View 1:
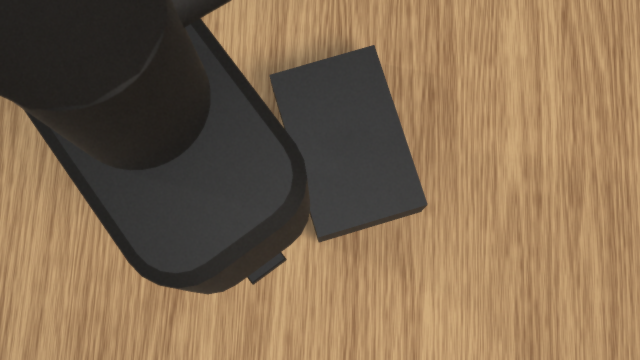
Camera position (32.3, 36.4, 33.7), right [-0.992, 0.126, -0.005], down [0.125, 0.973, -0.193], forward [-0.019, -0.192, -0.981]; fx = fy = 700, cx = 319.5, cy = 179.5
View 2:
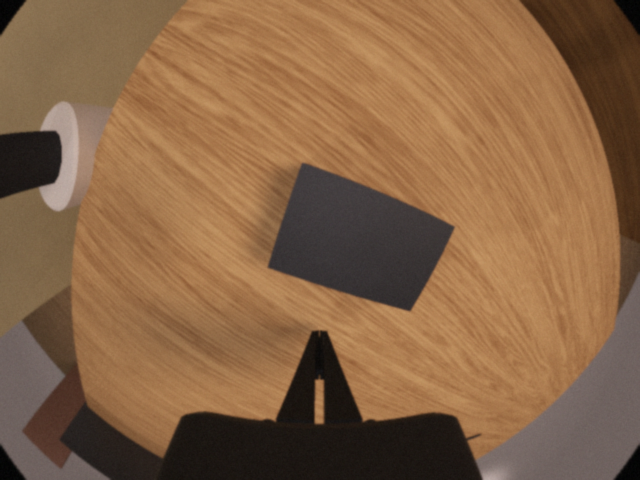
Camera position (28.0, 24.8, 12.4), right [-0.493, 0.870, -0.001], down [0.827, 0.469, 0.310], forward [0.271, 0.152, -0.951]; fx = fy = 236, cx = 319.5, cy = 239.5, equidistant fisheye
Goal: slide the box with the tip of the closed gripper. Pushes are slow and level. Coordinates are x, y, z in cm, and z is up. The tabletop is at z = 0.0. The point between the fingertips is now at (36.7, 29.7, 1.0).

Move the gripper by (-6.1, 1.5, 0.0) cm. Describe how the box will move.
It slides, and turns counterclockwise by about 25° (seen from above).

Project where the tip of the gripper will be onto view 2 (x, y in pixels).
(396, 269)
